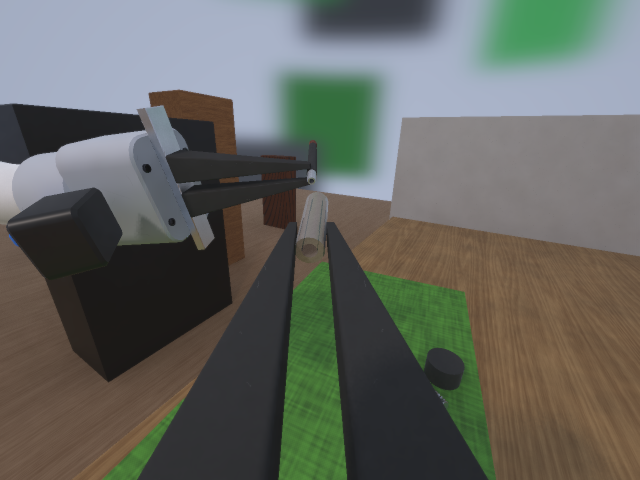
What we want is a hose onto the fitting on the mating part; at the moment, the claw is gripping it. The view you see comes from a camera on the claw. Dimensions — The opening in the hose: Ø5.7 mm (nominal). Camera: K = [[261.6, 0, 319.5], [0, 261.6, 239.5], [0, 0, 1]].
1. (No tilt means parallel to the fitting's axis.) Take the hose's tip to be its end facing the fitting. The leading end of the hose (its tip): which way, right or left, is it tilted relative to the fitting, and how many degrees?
Right, 4°
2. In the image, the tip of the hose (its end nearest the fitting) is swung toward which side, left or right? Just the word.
right
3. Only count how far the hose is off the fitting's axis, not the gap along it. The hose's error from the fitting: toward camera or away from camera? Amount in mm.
Away from camera, 2 mm.
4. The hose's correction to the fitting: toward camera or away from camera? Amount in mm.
Toward camera, 2 mm.
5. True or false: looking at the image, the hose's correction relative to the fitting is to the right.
False
